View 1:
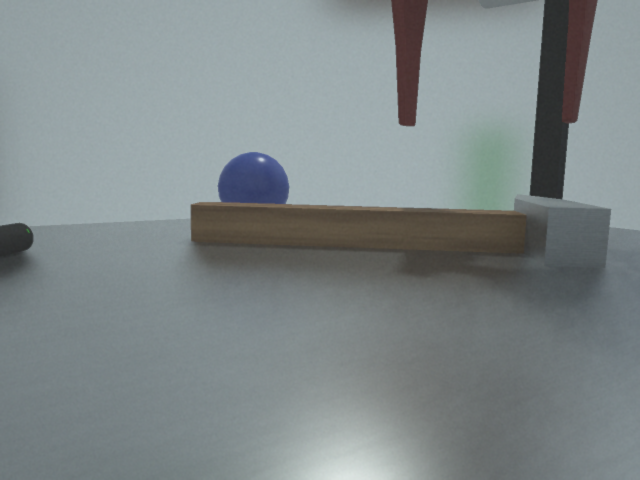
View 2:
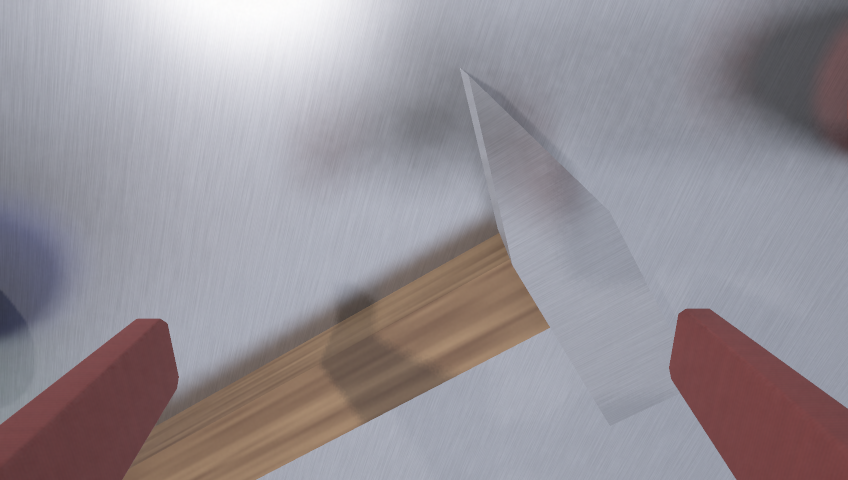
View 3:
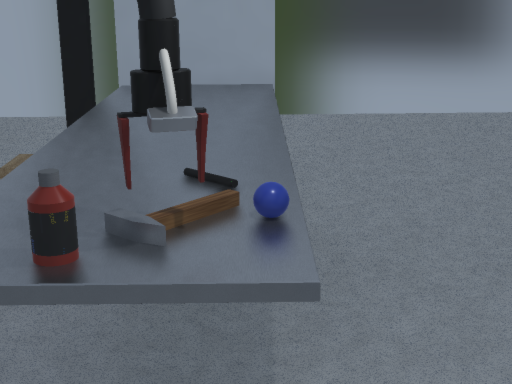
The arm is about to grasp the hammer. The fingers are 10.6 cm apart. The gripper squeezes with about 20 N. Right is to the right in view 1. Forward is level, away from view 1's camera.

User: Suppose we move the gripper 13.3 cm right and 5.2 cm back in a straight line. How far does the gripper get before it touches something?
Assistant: About 8.7 cm
